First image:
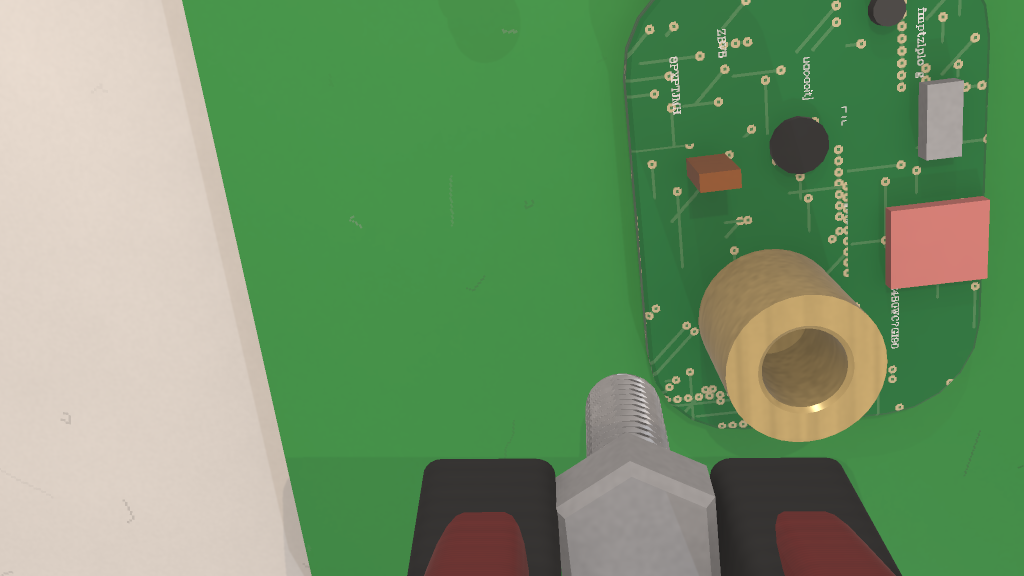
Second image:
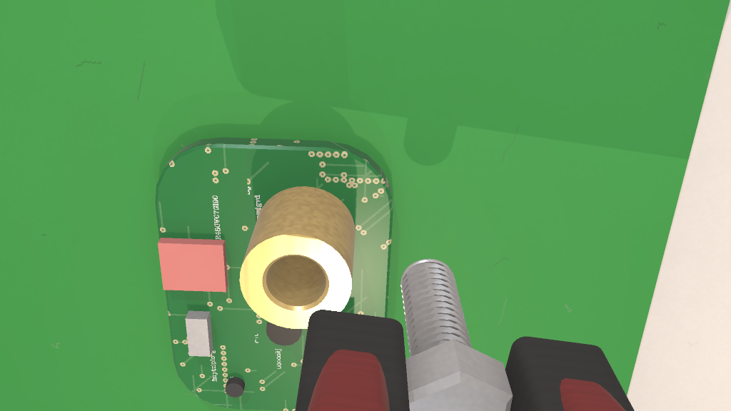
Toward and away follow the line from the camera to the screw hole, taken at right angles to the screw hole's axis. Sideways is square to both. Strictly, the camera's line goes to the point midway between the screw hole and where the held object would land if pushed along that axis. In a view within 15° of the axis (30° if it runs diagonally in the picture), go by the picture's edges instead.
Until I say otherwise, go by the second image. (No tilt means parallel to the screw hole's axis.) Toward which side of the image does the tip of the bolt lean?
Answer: Left
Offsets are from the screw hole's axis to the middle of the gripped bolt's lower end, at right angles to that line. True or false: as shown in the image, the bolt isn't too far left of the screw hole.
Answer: True
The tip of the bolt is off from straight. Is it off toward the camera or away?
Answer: toward
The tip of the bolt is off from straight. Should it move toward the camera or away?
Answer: away
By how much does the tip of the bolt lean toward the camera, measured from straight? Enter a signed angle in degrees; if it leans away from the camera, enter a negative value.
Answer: 3°
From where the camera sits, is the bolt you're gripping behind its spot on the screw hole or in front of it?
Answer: In front
